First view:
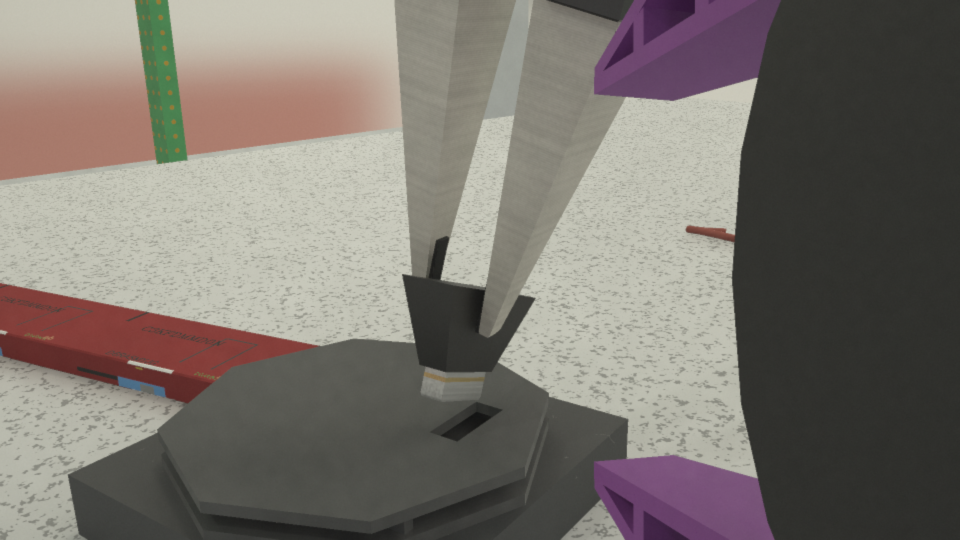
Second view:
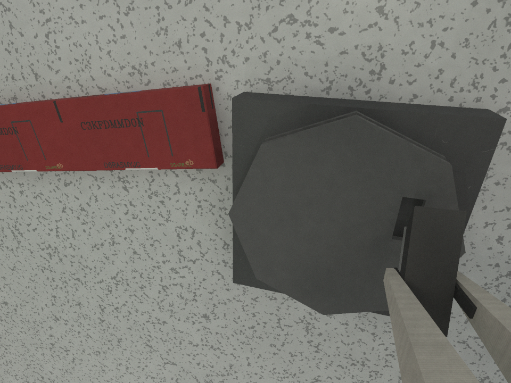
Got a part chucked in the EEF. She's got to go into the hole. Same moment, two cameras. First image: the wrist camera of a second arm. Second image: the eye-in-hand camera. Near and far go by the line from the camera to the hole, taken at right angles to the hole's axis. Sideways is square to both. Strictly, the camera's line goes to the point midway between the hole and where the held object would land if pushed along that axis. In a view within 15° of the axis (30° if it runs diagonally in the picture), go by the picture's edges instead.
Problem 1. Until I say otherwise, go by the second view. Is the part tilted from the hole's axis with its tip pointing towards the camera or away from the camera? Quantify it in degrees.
Away, 19°
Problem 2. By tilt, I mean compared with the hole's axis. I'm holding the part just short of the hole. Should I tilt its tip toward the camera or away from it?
Toward the camera.
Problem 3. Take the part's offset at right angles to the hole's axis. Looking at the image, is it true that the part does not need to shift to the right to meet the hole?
No
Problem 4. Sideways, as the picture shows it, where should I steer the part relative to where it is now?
Further right
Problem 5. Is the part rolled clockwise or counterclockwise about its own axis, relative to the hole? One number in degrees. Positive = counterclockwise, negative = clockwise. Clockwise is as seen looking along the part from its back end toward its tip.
+2
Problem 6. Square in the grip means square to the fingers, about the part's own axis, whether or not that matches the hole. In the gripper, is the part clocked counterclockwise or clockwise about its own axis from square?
Clockwise
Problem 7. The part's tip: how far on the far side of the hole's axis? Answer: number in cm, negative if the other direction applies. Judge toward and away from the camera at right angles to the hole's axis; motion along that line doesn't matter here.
+0.72
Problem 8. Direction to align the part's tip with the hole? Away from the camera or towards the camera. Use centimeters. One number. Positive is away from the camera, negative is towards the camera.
-0.72
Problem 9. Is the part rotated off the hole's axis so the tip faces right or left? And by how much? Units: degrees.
Left, 9°
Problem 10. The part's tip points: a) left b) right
a
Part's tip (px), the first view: x=450, y=397
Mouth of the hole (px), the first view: x=467, y=420
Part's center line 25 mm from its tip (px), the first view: x=470, y=298
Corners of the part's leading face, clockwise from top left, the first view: x=421, y=395, x=459, y=393, x=478, y=399, x=441, y=401
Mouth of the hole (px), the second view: x=408, y=220
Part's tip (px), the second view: x=409, y=249
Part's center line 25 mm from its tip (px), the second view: x=428, y=268
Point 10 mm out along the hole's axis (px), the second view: x=412, y=233
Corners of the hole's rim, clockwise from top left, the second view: x=402, y=196, x=426, y=200, x=413, y=242, x=391, y=239
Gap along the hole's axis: 0.99 cm
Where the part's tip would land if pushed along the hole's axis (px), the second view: x=405, y=235
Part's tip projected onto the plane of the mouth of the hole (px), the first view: x=451, y=433
